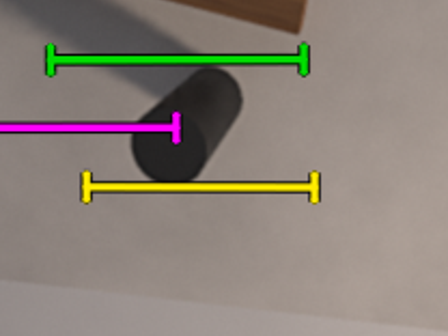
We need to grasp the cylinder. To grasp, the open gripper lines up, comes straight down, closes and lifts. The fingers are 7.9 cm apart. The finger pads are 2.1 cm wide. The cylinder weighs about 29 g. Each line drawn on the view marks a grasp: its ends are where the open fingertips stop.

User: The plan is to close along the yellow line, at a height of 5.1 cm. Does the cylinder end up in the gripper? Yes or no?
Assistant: No
